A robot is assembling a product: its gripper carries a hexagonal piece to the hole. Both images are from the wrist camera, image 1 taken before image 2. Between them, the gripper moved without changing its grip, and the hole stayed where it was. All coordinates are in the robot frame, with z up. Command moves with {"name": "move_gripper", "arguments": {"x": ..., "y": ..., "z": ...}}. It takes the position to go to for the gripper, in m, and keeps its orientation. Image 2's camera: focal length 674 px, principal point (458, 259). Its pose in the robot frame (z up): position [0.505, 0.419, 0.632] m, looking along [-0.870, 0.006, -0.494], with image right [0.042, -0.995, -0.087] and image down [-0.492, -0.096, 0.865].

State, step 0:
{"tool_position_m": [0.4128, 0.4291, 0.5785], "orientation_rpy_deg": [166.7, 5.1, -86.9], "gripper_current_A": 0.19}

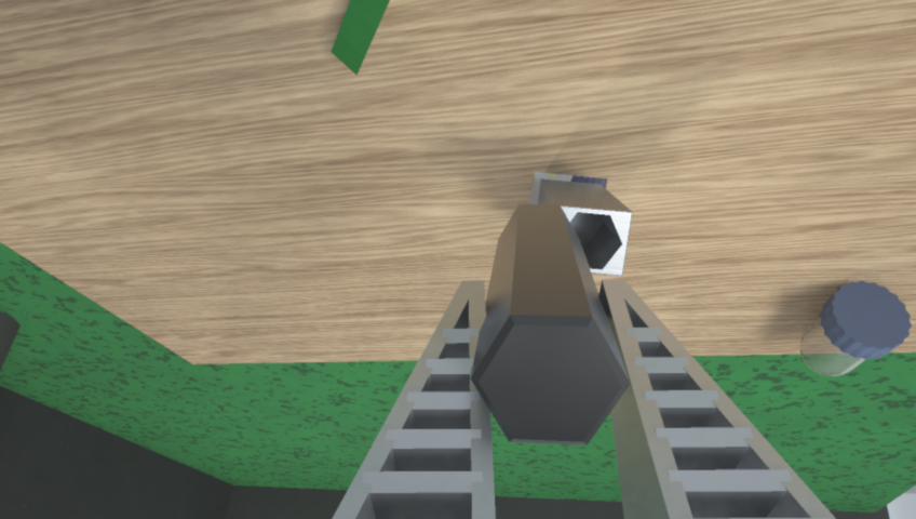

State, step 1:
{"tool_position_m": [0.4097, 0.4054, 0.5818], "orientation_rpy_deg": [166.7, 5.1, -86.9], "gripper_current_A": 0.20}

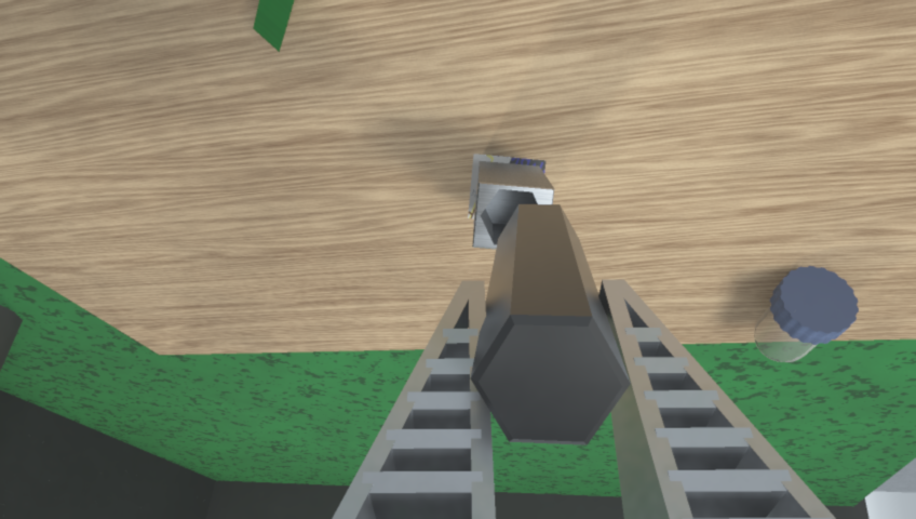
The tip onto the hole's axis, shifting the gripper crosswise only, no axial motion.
{"name": "move_gripper", "arguments": {"x": 0.4066, "y": 0.4090, "z": 0.5849}}
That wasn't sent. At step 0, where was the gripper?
[0.4128, 0.4291, 0.5785]
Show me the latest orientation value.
[166.7, 5.1, -86.9]
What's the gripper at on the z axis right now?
0.5818 m
